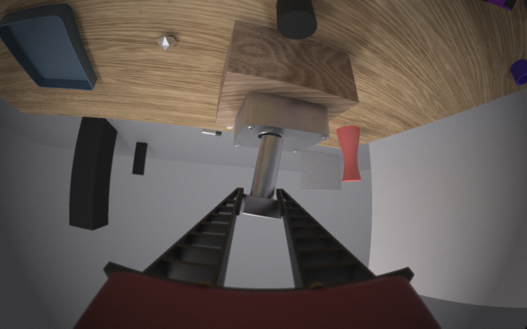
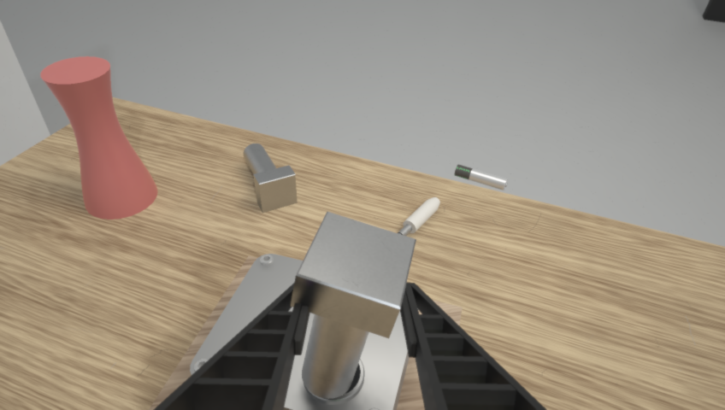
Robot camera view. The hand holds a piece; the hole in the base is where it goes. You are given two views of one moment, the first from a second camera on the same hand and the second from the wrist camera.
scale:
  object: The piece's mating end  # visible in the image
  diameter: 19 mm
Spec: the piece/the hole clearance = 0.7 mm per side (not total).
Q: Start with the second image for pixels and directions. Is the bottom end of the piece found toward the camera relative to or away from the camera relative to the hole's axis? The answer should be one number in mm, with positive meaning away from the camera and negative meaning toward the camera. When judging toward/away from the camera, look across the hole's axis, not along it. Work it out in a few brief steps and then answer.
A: The second image: tip at [327, 374], hole at [333, 371]
The first image: tip at [272, 138], hole at [269, 136]
Let g be the gap along the axis, d the offset away from the second image's camera, and s the offset to the right in the second image
s ≈ -2.4 mm
In the second image it looks -0.9 mm out along the axis: 0.52 g + 0.86 d + 0.01 s = -0.9
In the first image it looks 1.7 mm out along the axis: 0.95 g + 0.31 d = 1.7
Solving: g = 2.6 mm, d = -2.6 mm
=> -2.6

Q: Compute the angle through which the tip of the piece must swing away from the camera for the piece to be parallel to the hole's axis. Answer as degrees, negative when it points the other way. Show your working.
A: Tip at [327, 374]
50 mm back along its center line: [352, 284]
If it were straight, that would be at [325, 285]
The difference has a component of 1.1 px away from the camera
At about 2.52 px/mm, that's 1.1 / 2.52 = 0.4 mm
Its back end leans asin(0.4 / 50) = 0° that way
=> 0

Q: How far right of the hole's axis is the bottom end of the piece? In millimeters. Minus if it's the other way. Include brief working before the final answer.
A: Tip at [327, 374], hole at [333, 371]
Gap along the axis ≈ 2.7 mm
Pushed straight in, it lands at [327, 378]
Its miss has a component of 6.5 px left
Scale that way ≈ 2.68 px/mm
Offset = 6.5 / 2.68 = 2.4 mm
=> -2.4

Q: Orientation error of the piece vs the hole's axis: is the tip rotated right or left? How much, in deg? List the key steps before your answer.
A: Tip at [327, 374]
50 mm back along its center line: [352, 284]
If it were straight, that would be at [325, 285]
The difference has a component of 27.5 px right
At about 3.29 px/mm, that's 27.5 / 3.29 = 8.4 mm
Its back end leans asin(8.4 / 50) = 10° that way, so its tip points left
=> Left, 10°

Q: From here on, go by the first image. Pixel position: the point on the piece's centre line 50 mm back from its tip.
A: [261, 198]

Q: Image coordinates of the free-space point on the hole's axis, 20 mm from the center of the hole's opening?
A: [269, 159]

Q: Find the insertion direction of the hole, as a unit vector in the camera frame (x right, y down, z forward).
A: [0.02, -0.98, 0.20]

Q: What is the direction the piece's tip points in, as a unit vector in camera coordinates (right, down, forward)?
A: [0.19, -0.96, 0.18]

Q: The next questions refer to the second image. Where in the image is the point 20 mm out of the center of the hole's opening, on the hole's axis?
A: [333, 340]

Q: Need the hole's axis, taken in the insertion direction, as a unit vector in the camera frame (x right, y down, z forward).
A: [-0.03, 0.76, 0.64]

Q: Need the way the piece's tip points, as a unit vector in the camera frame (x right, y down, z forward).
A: [-0.20, 0.76, 0.62]

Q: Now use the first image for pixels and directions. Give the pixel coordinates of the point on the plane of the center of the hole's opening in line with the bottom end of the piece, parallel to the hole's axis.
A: [272, 135]

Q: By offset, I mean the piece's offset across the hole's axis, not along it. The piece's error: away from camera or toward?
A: Toward the camera.

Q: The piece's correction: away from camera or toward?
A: Away from the camera.

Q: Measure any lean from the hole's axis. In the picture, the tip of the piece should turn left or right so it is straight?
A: left

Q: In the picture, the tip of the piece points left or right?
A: right
